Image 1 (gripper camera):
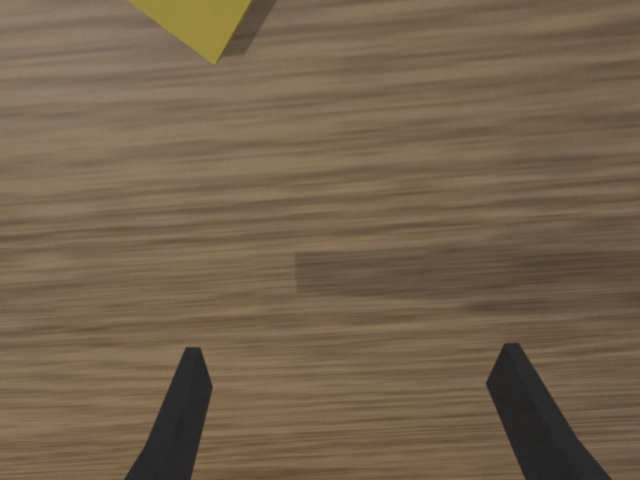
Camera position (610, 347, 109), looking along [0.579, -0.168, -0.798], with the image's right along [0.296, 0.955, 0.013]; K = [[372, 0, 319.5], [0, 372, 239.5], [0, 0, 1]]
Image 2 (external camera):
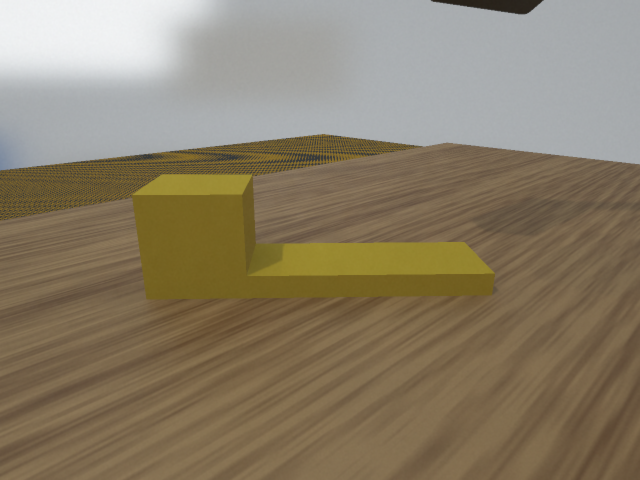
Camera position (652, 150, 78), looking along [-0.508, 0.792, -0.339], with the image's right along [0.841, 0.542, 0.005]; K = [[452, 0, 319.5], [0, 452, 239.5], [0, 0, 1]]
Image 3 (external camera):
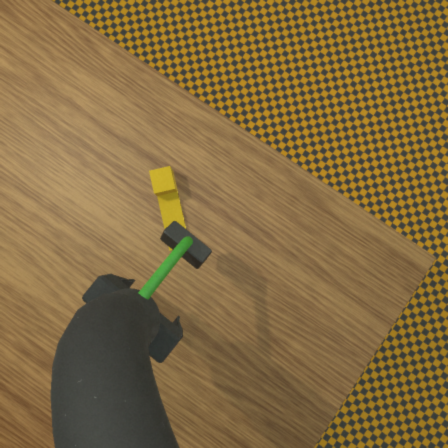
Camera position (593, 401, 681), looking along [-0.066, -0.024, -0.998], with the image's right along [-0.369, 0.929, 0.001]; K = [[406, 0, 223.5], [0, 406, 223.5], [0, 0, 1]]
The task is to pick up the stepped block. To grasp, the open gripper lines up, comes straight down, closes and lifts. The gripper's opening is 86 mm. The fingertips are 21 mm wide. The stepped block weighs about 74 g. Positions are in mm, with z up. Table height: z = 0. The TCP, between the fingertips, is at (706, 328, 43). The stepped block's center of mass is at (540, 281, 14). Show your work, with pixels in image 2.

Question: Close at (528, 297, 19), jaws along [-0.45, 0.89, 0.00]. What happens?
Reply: Open fingertips: (236, 255) and (282, 195)
Their height above the table: 19 mm
Way in: clear.
The fingers overlap it by 21 mm from their tips.
Width at the pads: 34 mm
Once gripped, the pads press on it head-on.
Weight: about 74 g
Center of mass: (262, 246), 7 mm horizontally from the middle of where it's gripped
The pads can hold that.
Answer: It's held firmly, and lifts cleanly.
